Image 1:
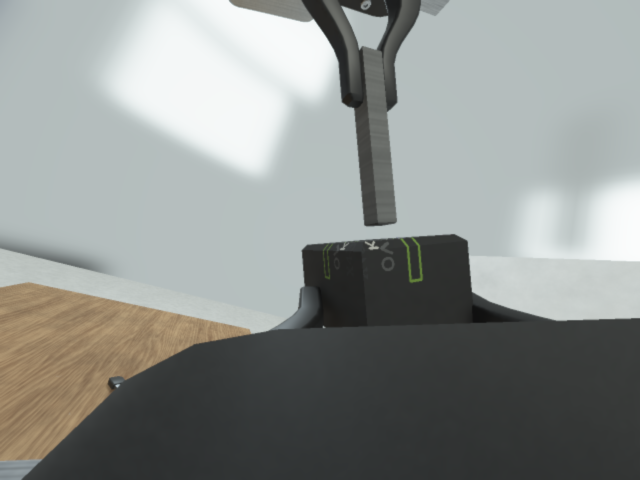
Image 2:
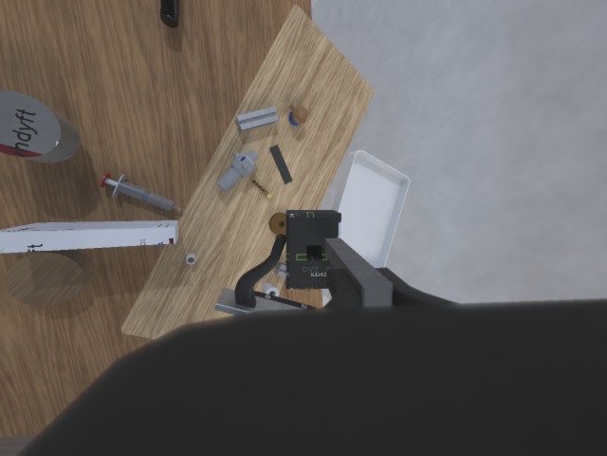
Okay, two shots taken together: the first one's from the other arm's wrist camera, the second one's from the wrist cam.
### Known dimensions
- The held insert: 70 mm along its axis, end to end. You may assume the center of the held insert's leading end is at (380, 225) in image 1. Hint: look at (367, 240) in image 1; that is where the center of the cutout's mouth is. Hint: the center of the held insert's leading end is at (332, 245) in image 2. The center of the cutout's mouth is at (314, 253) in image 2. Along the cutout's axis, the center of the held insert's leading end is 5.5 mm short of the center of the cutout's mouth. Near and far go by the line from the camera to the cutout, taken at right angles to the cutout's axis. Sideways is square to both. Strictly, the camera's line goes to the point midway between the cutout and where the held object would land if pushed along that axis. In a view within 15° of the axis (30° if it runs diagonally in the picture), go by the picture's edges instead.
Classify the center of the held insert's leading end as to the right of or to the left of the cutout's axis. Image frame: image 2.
Right
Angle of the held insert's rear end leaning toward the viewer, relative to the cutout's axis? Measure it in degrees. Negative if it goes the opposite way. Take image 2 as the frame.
+0.7
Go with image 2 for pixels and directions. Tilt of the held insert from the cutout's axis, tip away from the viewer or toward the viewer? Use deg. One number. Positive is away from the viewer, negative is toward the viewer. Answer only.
+0.7
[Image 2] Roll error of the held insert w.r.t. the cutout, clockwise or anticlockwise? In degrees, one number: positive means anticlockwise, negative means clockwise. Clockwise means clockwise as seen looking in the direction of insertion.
+2.5
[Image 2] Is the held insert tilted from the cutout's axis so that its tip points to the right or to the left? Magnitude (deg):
Left, 0.7°
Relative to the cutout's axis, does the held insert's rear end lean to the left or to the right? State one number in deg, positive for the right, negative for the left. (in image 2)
+0.7
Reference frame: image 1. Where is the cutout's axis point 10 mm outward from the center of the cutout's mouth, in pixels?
(365, 212)
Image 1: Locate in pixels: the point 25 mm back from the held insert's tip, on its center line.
(374, 163)
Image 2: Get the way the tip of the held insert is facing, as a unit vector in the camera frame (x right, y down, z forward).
[-0.04, -0.15, 0.99]
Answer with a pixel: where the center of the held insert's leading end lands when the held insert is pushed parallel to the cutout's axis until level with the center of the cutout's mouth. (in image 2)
(330, 243)
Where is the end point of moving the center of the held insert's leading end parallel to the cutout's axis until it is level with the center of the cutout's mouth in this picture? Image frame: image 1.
(381, 238)
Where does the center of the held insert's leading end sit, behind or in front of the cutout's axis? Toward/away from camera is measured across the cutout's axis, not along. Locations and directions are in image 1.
Behind
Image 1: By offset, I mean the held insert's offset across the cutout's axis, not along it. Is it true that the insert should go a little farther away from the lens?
No
